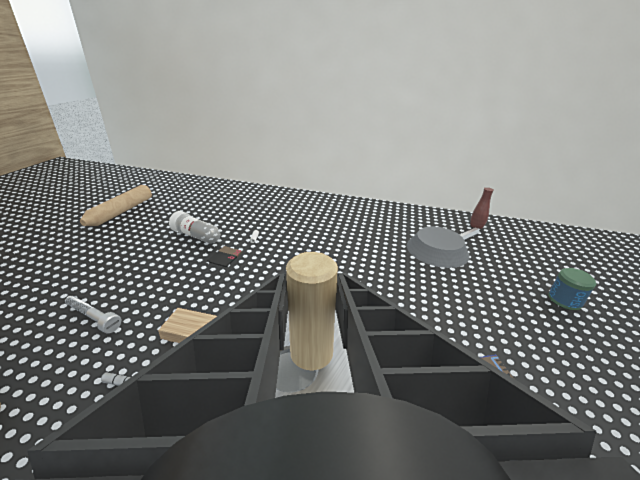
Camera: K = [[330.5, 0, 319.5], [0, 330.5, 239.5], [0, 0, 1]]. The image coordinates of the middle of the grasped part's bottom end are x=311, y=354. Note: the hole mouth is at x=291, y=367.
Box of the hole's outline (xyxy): [265, 347, 315, 389]
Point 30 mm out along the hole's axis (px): x=291, y=326
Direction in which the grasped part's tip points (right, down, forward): [-0.01, 0.85, 0.52]
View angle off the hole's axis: 38 degrees
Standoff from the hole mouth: 4.9 mm
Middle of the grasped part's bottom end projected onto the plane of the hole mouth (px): x=311, y=360

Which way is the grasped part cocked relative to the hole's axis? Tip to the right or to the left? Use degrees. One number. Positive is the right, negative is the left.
+2

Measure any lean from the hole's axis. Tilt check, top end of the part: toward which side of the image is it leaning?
Left

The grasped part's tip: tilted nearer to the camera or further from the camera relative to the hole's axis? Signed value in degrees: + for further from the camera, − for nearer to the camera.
0

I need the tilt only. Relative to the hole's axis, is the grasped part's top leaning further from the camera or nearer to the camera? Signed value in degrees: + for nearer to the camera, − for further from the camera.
0

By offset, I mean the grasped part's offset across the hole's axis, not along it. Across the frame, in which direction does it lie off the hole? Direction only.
right

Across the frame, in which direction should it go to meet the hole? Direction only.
left

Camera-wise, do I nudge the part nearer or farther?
nearer

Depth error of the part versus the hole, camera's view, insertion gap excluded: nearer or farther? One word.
farther
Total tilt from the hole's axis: 2 degrees
